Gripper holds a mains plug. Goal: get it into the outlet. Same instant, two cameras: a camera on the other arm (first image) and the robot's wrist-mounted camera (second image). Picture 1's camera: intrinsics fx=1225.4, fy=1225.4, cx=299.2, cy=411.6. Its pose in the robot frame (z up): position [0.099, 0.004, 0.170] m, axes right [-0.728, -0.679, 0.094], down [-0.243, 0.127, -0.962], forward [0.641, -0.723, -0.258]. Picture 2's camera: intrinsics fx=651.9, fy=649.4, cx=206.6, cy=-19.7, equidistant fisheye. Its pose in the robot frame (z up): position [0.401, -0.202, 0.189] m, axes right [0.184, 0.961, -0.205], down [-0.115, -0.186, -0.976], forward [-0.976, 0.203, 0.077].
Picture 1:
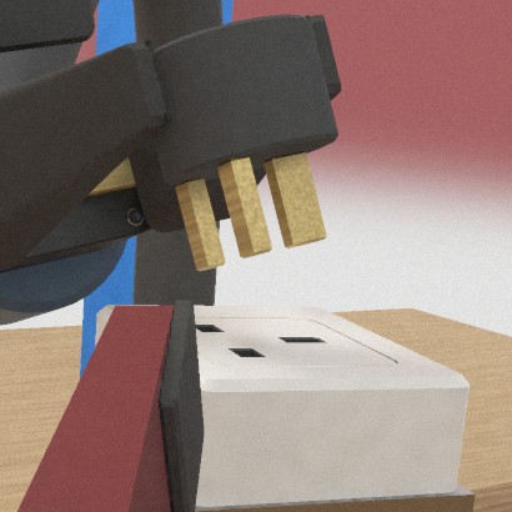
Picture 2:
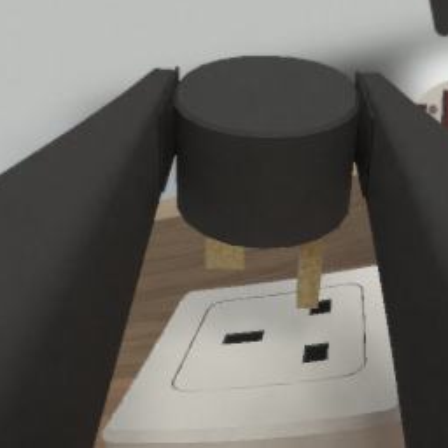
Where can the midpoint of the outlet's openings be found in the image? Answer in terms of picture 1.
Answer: (269, 340)
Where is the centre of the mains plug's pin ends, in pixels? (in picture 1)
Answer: (274, 251)
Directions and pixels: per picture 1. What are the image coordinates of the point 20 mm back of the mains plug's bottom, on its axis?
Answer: (249, 154)
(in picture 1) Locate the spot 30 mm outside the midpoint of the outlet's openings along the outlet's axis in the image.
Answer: (282, 192)
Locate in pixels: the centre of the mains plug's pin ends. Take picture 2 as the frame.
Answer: (260, 266)
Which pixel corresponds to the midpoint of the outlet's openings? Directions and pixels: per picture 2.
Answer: (276, 333)
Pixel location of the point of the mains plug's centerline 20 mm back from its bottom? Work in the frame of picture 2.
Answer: (263, 189)
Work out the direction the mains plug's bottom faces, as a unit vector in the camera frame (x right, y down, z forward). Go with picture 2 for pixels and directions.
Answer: [0.01, 0.97, 0.23]
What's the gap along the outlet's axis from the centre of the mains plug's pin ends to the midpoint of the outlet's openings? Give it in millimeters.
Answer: 18 mm
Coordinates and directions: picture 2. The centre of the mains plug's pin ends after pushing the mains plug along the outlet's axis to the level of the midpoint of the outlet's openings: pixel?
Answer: (275, 336)
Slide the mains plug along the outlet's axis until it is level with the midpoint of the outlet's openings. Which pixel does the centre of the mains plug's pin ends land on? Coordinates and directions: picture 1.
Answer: (266, 338)
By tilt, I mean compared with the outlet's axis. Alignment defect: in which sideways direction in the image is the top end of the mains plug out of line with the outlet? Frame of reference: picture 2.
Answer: Right
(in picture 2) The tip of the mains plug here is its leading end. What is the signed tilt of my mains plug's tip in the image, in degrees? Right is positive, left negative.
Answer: -11°
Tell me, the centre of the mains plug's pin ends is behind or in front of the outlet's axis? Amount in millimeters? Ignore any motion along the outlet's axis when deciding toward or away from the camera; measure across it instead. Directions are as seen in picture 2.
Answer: 1 mm in front
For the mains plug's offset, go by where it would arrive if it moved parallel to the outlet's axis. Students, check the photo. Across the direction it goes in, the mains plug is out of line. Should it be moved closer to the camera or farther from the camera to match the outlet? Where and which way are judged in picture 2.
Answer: Farther
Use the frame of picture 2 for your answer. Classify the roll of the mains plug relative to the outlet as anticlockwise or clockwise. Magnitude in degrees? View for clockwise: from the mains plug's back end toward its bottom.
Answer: 4° anticlockwise
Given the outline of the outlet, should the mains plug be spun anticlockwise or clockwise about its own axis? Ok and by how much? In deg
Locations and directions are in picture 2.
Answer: 4° clockwise
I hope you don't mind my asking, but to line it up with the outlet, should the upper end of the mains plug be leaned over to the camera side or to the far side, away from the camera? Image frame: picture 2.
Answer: Far side
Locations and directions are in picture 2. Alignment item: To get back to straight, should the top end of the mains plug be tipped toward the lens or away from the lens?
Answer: The top end should be tipped 18° away from the lens.
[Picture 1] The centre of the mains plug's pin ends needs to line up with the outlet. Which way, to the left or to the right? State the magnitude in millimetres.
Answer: 1 mm right
